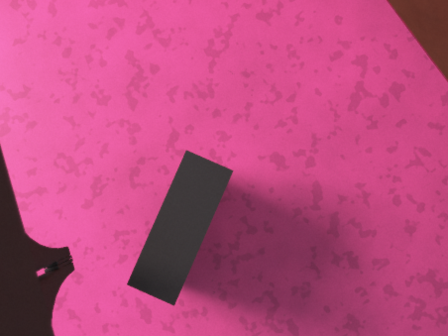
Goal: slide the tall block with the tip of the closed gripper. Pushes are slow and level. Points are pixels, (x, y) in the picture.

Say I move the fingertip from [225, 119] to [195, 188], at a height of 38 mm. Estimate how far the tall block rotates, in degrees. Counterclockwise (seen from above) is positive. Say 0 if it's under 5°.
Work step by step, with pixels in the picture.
In the picture, it goes mostly down.
The center of mass is at [179, 225].
The push's line passes through the center of mass.
Pushing down, through the center of mass, slides it with almost no turn.
Answer: 0
